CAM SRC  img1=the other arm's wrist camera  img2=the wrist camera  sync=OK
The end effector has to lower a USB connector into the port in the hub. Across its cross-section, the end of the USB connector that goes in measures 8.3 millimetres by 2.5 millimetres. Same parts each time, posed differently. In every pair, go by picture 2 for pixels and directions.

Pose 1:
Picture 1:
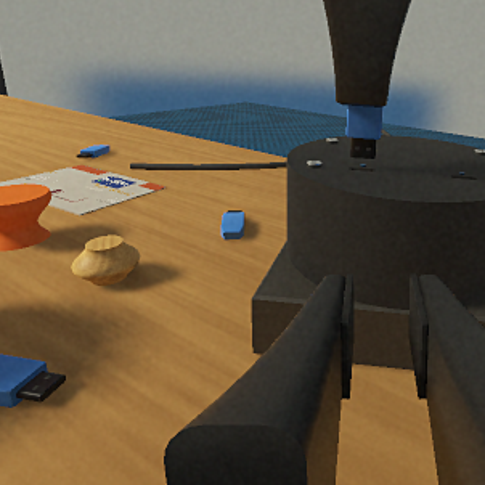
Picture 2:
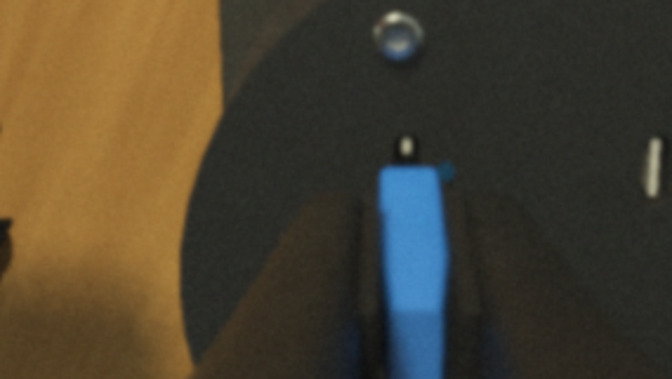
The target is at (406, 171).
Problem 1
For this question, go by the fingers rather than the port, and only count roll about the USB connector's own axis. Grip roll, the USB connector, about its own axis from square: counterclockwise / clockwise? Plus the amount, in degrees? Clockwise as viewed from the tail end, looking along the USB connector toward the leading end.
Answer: 0°
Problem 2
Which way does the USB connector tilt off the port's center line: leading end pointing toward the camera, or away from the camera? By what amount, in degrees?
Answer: 0°

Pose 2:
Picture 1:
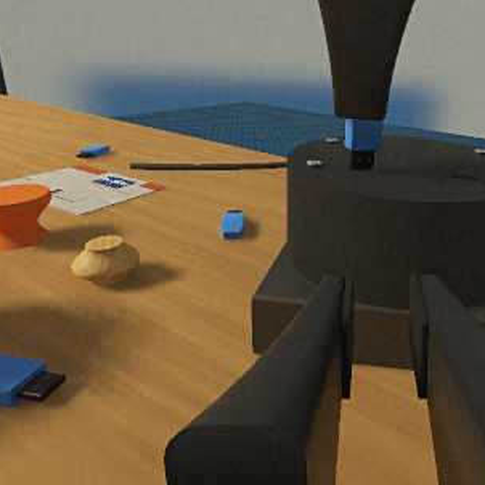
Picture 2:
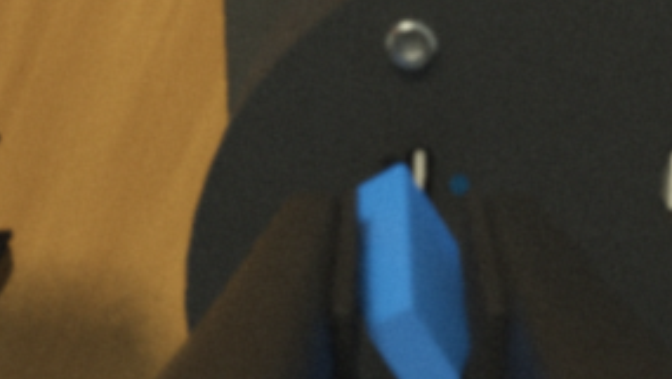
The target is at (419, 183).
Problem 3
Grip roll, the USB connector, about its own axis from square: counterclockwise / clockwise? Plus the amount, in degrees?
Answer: Counterclockwise, 31°
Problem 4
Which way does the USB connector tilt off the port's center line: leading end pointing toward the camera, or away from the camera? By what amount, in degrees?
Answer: 0°

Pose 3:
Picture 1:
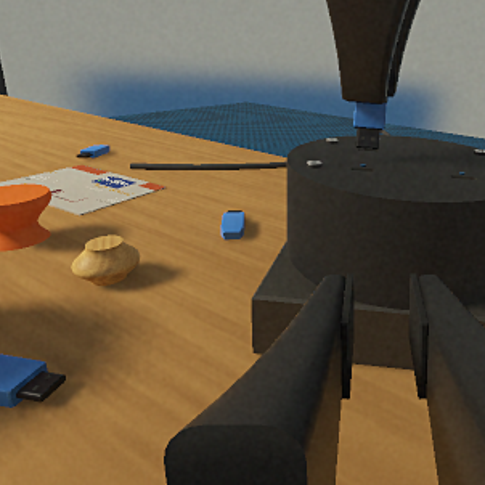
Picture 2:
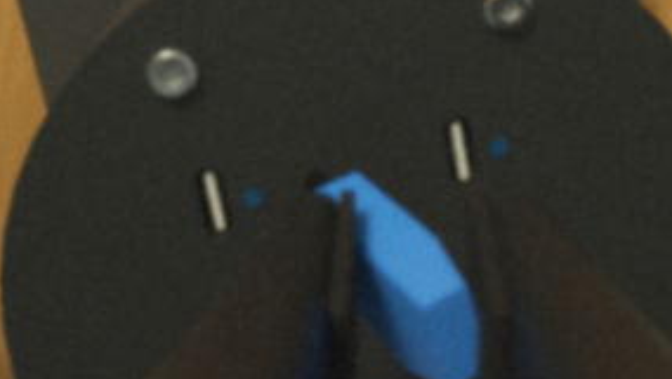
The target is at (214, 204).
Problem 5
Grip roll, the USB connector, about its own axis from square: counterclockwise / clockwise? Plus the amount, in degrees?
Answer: Counterclockwise, 16°
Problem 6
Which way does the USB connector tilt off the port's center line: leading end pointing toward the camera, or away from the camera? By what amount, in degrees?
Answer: Away, 5°
